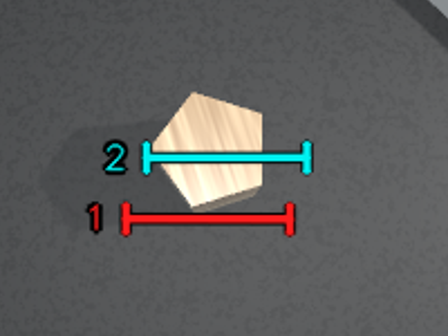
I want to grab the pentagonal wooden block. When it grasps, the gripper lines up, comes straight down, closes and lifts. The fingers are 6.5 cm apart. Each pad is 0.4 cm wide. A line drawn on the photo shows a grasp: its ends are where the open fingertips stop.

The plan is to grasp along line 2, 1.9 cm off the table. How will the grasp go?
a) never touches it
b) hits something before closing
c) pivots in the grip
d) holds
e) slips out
d
